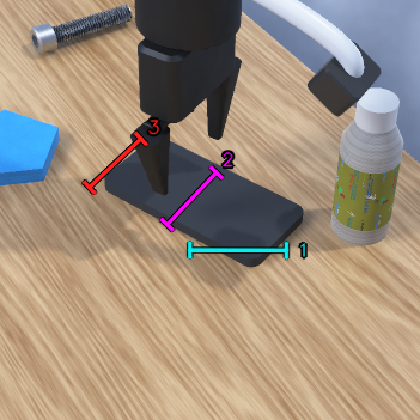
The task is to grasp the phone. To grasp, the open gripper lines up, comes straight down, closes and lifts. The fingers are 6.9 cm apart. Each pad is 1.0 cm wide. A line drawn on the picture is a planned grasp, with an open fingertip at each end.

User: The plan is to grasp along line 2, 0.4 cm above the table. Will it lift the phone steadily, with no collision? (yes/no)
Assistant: no
